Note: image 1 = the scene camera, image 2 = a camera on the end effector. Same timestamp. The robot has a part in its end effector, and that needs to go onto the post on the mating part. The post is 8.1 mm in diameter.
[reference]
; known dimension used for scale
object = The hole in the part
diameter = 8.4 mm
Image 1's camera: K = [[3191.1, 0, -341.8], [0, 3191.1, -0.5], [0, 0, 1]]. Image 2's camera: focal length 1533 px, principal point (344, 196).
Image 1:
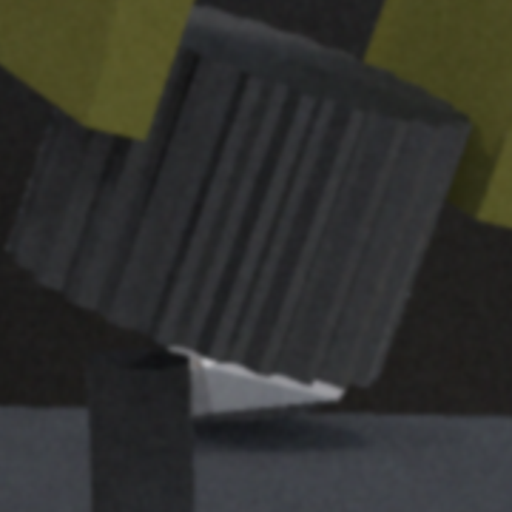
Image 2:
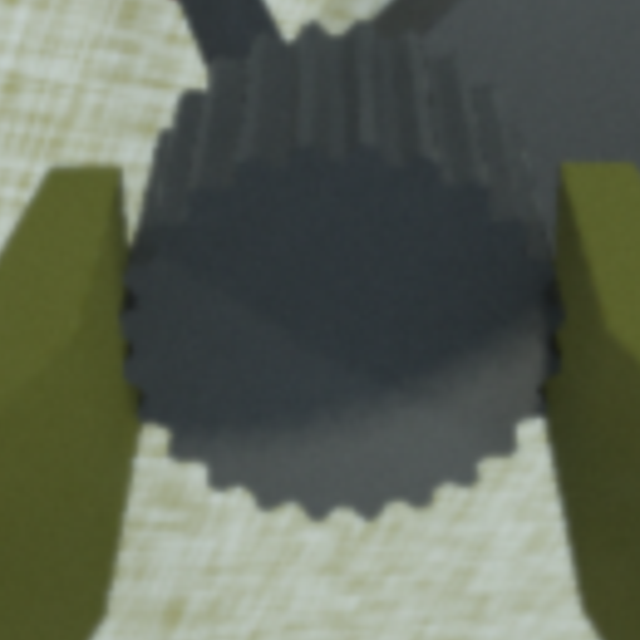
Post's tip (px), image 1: (138, 359)
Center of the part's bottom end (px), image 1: (191, 307)
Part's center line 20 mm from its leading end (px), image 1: (279, 61)
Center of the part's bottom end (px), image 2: (339, 198)
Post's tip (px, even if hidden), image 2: (325, 229)
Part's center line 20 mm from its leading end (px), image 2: (340, 342)
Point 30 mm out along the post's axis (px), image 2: (451, 505)
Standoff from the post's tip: 5.3 mm
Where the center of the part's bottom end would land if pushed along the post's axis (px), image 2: (319, 156)
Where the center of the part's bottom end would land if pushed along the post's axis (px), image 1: (193, 376)
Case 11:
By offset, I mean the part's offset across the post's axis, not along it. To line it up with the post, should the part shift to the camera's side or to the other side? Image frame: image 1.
the other side
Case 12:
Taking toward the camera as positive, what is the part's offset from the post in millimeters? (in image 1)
6.6 mm
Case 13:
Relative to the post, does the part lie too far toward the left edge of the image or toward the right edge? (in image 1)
It lies too far toward the right edge.
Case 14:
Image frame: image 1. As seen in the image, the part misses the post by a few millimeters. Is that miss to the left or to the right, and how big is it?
To the right, 4.2 mm
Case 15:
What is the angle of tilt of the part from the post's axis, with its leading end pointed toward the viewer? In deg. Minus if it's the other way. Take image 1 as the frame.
-2
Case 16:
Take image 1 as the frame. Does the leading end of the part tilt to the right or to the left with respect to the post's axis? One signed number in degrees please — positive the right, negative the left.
-21
